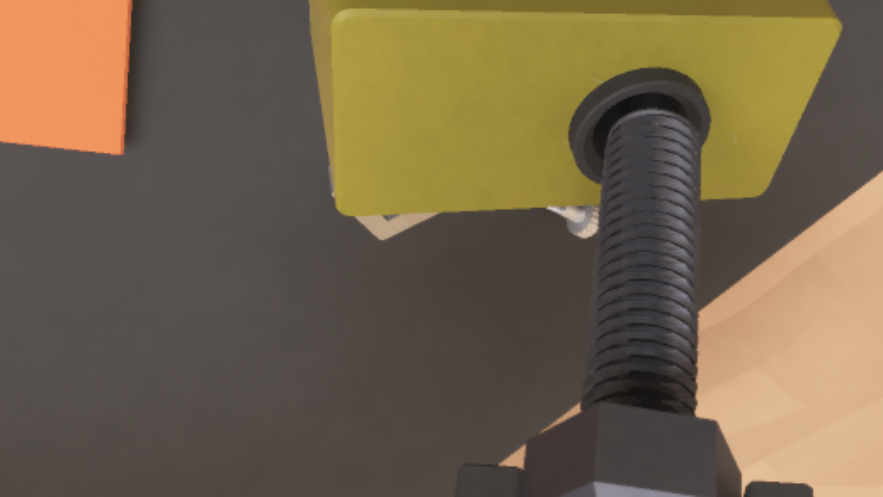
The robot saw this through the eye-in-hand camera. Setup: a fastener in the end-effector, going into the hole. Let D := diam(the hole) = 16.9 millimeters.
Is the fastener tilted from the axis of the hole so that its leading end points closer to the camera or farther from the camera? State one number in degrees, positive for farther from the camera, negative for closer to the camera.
7

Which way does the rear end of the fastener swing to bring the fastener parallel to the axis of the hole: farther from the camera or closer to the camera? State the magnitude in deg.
7 deg farther

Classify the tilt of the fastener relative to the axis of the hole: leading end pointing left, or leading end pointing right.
Right

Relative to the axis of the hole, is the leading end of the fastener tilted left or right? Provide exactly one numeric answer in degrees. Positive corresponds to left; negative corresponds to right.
-17

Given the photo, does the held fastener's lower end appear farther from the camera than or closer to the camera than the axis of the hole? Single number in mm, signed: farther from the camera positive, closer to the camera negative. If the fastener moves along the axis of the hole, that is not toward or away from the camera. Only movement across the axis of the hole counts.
-3.2

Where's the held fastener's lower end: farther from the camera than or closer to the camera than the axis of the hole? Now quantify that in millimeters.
3.2 mm closer

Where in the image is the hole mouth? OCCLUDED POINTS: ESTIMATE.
[643, 139]

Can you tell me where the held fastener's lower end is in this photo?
[653, 142]

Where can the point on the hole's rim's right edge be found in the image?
[689, 119]

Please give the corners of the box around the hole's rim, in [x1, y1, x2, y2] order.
[595, 101, 690, 175]

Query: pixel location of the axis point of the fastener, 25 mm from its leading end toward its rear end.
[647, 259]

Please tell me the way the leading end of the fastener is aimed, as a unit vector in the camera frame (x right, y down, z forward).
[0.06, -0.83, 0.56]

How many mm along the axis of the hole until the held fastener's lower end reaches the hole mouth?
4.4 mm

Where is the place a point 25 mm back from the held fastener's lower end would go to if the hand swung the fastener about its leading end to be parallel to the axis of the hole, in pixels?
[700, 258]

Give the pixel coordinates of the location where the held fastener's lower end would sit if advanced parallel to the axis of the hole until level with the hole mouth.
[646, 123]
